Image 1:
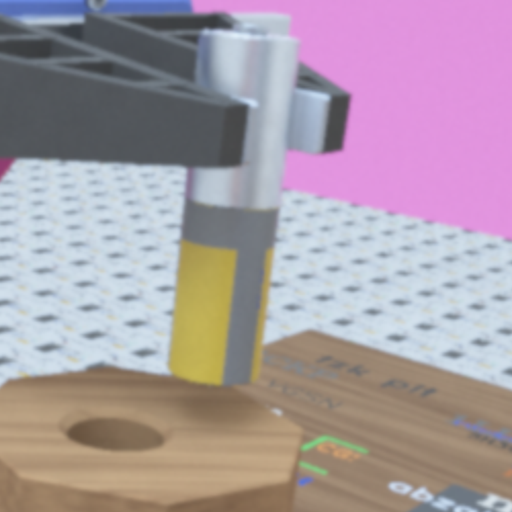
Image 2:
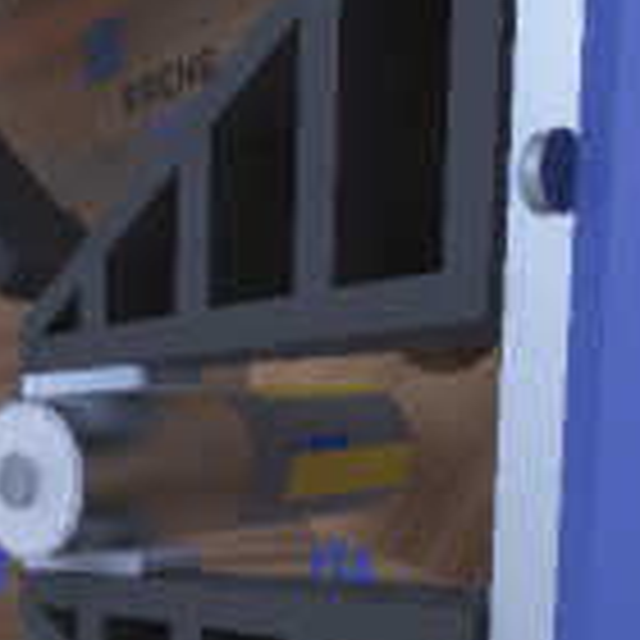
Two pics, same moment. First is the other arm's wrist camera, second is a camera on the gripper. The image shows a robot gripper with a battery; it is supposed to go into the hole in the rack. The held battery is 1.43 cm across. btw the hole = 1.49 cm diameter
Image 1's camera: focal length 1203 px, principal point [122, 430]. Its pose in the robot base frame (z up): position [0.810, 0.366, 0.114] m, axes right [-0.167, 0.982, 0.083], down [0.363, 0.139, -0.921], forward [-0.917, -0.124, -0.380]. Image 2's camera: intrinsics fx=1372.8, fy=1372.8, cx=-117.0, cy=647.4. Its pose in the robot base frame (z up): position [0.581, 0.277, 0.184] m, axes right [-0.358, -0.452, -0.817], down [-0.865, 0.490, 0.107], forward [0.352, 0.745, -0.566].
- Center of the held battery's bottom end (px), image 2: [354, 447]
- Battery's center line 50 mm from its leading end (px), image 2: [22, 481]
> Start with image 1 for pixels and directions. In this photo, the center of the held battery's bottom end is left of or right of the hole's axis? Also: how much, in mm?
Right, 13.8 mm
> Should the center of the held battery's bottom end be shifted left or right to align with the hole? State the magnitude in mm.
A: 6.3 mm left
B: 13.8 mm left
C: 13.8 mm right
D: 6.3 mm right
B
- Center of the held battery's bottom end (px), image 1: [212, 373]
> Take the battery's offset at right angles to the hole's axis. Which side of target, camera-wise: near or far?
Far.
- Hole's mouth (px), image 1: [116, 428]
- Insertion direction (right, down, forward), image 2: [0.82, -0.11, 0.57]
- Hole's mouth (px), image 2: [441, 305]
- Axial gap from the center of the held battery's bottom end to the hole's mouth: 7.5 mm
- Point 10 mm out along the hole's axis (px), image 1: [121, 366]
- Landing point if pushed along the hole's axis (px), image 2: [395, 445]
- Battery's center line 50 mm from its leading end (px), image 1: [250, 34]
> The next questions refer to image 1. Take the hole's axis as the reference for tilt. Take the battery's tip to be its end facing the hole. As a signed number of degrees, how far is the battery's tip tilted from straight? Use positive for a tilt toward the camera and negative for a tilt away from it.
+2.9°
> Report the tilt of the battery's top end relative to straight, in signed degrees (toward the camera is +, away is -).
-2.9°
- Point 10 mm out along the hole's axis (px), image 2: [385, 302]
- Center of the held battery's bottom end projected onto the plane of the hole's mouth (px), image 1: [207, 418]
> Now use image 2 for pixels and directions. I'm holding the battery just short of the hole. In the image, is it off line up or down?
down
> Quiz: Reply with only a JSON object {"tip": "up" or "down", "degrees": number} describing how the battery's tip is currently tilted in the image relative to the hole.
{"tip": "up", "degrees": 1.9}
